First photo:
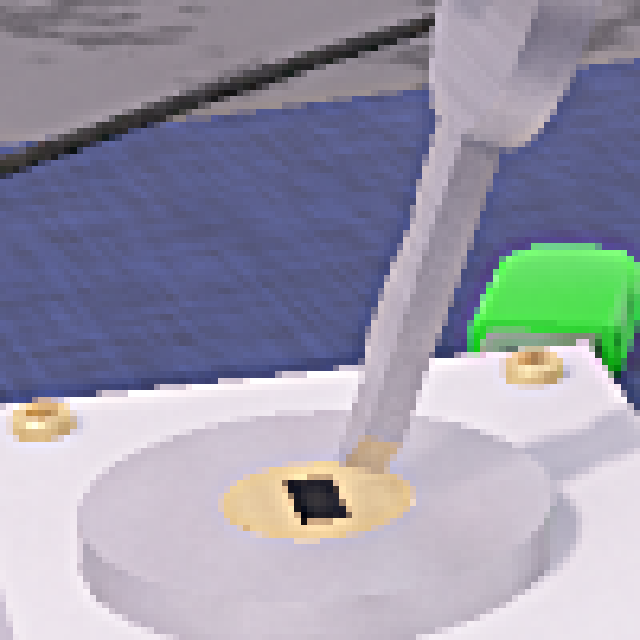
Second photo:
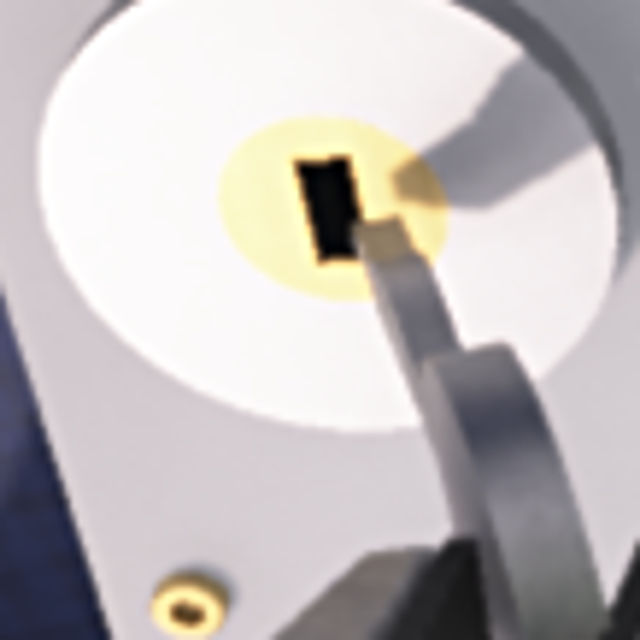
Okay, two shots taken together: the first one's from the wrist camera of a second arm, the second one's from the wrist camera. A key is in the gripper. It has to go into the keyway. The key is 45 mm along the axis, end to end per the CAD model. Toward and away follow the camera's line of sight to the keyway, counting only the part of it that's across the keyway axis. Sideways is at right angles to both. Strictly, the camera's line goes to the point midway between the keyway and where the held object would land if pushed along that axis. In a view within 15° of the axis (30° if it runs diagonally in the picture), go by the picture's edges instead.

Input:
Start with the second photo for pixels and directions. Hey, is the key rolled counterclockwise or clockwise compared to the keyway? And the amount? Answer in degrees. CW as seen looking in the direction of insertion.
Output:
0°
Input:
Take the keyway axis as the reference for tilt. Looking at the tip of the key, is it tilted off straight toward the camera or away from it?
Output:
Away
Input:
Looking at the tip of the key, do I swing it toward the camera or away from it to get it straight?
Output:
Toward
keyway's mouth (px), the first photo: [317, 499]
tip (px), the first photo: [358, 465]
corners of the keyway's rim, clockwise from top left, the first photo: [282, 481], [331, 476], [352, 518], [301, 524]
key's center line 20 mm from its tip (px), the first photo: [453, 181]
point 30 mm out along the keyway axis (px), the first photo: [288, 58]
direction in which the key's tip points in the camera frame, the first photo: [-0.34, 0.90, 0.27]
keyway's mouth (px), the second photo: [333, 210]
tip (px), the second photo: [379, 233]
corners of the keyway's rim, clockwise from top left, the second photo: [290, 156], [351, 154], [375, 262], [316, 265]
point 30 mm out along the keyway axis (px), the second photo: [219, 561]
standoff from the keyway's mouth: 2 mm
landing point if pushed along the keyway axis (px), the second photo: [386, 211]
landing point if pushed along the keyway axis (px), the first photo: [360, 496]
